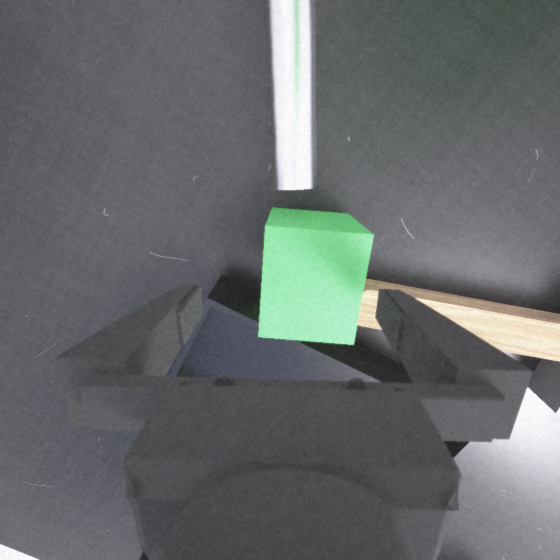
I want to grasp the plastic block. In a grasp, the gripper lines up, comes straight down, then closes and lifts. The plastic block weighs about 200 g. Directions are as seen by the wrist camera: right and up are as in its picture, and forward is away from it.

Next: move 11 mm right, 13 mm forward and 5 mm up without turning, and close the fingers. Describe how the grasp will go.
It's held firmly, and lifts cleanly.

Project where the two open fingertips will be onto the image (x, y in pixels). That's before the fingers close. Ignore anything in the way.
(229, 288) and (390, 292)

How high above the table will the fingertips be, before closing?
66 mm

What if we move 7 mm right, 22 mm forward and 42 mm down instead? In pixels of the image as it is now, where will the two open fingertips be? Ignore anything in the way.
(224, 371) and (377, 375)

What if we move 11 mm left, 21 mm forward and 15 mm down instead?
(191, 324) and (345, 328)

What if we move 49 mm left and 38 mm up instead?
(103, 221) and (276, 224)

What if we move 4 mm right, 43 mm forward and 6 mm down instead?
(226, 305) and (361, 308)
